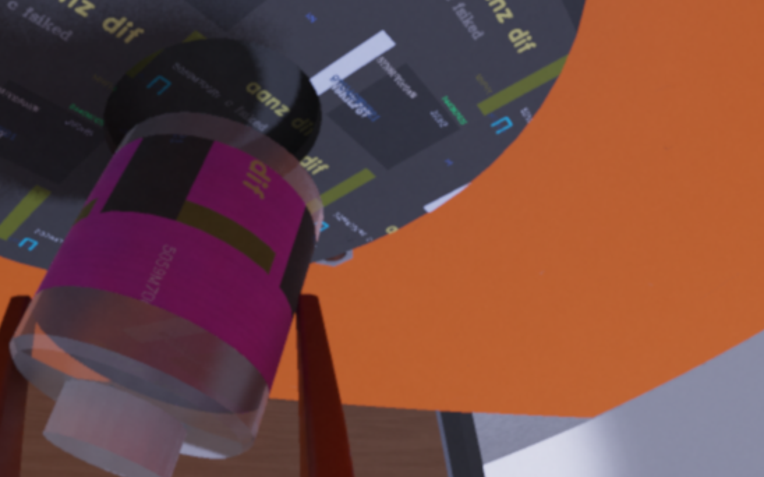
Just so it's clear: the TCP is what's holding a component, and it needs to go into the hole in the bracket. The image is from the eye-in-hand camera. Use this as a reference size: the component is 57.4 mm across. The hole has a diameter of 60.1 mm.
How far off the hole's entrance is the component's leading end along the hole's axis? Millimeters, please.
16.3 mm
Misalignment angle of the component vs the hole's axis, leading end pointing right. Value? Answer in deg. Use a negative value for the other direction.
+22
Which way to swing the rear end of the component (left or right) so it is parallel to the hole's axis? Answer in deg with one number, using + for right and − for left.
+22
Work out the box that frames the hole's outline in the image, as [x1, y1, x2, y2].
[103, 38, 321, 197]
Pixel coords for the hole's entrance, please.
[213, 128]
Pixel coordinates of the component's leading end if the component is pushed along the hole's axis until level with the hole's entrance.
[216, 146]
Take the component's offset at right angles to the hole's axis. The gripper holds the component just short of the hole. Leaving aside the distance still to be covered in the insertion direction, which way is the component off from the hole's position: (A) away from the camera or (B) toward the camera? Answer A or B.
A
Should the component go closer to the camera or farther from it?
Closer
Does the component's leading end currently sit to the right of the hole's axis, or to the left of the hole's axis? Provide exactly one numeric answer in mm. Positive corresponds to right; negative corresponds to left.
+0.5
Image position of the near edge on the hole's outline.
[206, 38]
